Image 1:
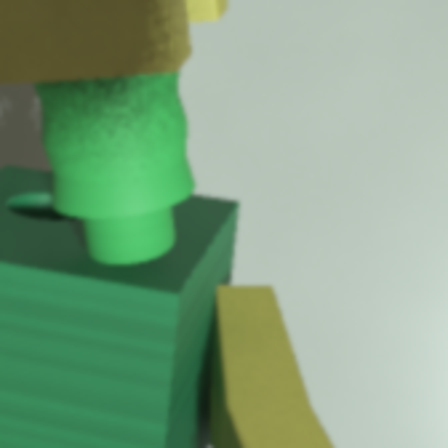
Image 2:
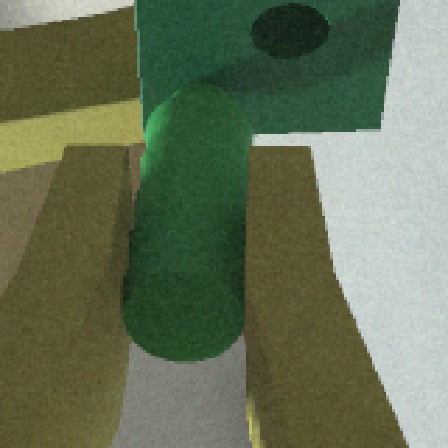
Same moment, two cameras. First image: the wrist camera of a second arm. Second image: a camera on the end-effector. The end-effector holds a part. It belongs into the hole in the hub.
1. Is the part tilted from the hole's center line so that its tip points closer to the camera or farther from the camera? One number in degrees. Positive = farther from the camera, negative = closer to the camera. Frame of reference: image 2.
+12
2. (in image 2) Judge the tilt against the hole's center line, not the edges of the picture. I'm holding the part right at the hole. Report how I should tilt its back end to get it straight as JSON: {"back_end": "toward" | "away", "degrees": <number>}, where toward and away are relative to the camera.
{"back_end": "away", "degrees": 12}
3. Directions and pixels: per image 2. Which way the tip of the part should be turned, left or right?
It should be turned to the left.
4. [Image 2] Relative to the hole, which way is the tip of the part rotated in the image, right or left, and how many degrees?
Right, 4 degrees
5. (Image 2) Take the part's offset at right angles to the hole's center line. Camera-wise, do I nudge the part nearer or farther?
nearer
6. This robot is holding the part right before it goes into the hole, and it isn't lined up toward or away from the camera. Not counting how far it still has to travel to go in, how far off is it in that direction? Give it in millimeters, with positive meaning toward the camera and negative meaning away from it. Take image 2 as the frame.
-12 mm
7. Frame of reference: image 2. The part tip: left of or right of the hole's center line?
left
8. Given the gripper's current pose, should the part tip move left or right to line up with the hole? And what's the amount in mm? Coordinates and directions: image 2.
right, 13 mm
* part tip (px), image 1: (131, 246)
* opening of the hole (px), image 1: (49, 206)
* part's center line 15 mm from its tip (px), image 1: (112, 114)
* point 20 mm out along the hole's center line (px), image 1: (59, 43)
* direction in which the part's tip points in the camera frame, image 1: [0.13, 0.95, 0.29]
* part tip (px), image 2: (201, 109)
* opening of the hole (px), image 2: (289, 32)
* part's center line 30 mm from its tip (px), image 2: (187, 269)
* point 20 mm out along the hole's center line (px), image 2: (306, 151)
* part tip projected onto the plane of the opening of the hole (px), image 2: (201, 103)
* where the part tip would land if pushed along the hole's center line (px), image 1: (130, 255)
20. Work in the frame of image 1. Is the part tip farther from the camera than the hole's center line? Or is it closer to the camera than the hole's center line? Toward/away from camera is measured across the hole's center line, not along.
closer
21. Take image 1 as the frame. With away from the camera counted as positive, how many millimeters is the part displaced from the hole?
-15 mm
